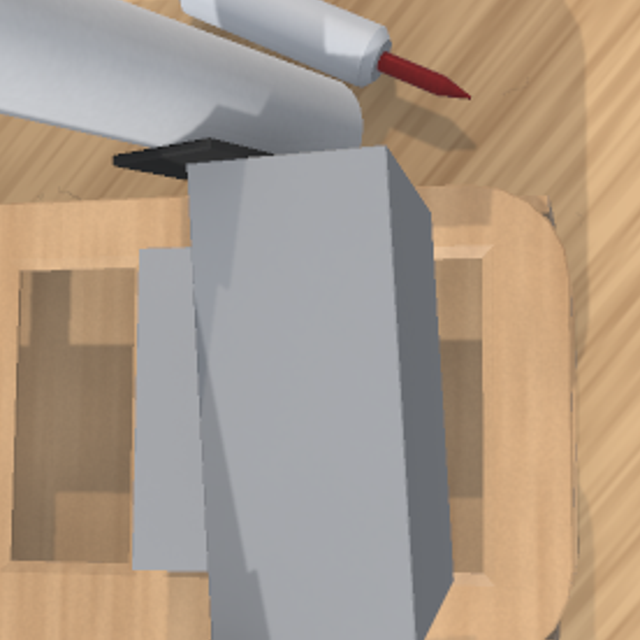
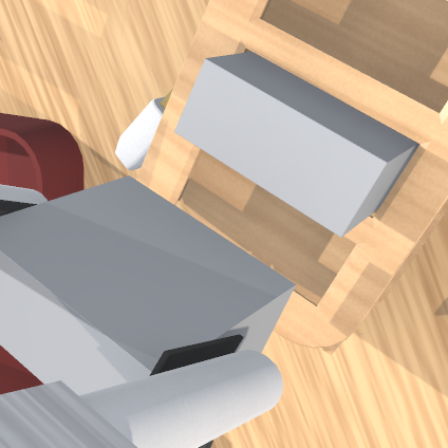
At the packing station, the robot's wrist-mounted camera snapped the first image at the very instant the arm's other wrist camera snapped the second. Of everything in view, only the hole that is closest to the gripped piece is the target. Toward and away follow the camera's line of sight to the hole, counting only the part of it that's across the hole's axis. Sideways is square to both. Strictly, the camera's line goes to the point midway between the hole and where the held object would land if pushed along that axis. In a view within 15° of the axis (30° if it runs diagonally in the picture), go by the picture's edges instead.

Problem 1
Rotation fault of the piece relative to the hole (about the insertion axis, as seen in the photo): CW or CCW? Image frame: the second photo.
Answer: CCW
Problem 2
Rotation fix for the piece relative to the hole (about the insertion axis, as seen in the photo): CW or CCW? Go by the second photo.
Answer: CW
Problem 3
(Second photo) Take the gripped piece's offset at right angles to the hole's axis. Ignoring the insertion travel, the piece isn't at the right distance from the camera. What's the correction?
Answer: Move it farther from the camera.
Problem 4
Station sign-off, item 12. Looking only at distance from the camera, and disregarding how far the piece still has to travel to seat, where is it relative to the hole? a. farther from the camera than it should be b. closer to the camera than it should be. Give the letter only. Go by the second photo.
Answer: b
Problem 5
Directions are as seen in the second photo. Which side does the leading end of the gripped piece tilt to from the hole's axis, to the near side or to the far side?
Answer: Near side
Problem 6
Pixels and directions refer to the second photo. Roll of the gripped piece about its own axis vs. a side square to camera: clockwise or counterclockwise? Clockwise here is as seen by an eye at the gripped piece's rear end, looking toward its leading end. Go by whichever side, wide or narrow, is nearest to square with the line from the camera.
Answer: Counterclockwise
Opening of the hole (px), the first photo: [415, 413]
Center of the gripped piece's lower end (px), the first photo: [368, 399]
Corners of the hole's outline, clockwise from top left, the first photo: [350, 260], [481, 256], [483, 573], [348, 570]
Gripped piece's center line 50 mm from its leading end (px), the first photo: [304, 402]
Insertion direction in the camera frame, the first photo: [0.23, 0.10, 0.97]
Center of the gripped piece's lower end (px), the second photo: [193, 261]
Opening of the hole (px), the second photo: [256, 225]
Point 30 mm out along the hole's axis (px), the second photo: [207, 254]
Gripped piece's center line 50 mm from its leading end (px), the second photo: [55, 331]
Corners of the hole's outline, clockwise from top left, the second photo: [199, 146], [355, 244], [315, 307], [171, 209]
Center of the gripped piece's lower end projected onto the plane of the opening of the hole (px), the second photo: [259, 223]
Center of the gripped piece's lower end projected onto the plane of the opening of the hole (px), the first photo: [408, 411]
